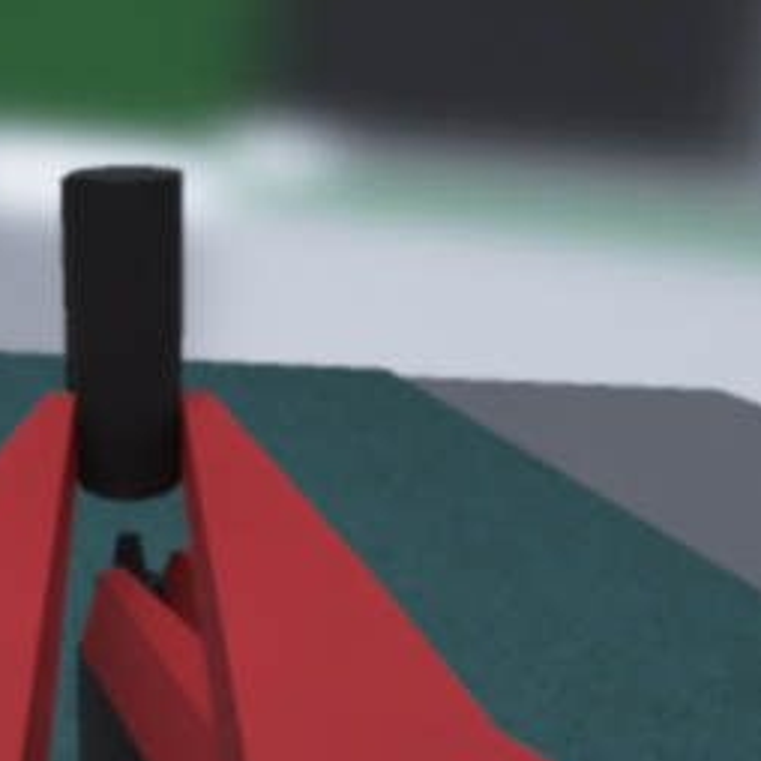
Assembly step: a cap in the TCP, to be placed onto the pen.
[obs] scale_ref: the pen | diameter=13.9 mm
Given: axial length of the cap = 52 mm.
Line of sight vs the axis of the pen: 73°

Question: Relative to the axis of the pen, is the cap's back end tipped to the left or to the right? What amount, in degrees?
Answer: 0°

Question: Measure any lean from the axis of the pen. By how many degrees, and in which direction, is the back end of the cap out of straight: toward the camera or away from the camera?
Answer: 13°, toward the camera
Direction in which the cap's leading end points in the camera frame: [0.01, 0.95, 0.32]
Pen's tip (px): (128, 534)
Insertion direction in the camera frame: [0.02, 0.99, 0.10]
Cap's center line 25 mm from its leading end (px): (127, 339)
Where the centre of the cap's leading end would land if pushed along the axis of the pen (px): (130, 539)

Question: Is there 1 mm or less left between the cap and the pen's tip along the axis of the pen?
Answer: No
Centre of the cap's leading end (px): (129, 477)
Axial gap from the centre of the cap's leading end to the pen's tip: 11.0 mm
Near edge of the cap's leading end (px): (129, 502)
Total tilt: 13°
